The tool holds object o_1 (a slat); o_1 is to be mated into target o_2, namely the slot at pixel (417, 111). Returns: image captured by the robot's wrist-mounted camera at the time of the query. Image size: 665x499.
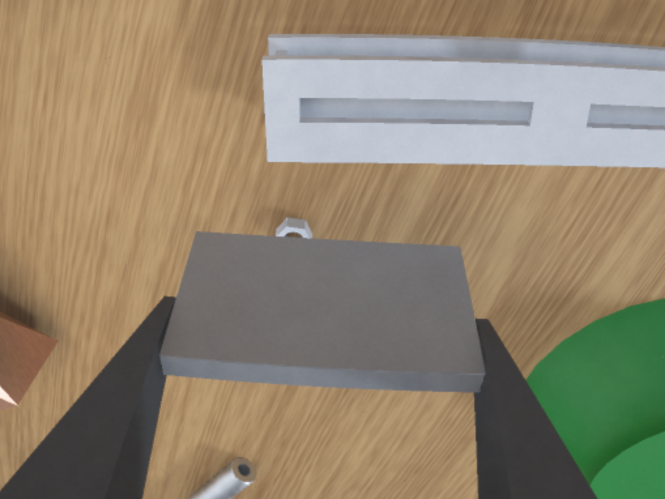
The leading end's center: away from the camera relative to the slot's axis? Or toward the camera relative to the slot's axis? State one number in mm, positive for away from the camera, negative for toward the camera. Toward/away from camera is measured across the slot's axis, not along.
12.8
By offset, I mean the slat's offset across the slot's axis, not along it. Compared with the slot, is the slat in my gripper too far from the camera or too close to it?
It's too far from the camera.
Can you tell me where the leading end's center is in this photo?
(327, 248)
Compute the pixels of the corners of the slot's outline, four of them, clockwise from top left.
(298, 97), (533, 101), (530, 125), (299, 122)
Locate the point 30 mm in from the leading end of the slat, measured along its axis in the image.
(323, 346)
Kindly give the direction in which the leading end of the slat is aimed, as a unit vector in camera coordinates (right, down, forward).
[0.05, -0.54, 0.84]
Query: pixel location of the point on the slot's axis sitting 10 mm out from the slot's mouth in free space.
(421, 130)
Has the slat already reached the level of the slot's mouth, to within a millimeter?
no
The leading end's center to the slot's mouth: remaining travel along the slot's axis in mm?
36.5 mm
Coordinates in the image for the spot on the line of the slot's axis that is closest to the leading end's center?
(433, 191)
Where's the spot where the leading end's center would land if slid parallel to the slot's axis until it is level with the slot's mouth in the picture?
(331, 161)
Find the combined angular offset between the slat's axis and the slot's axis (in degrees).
1 degree
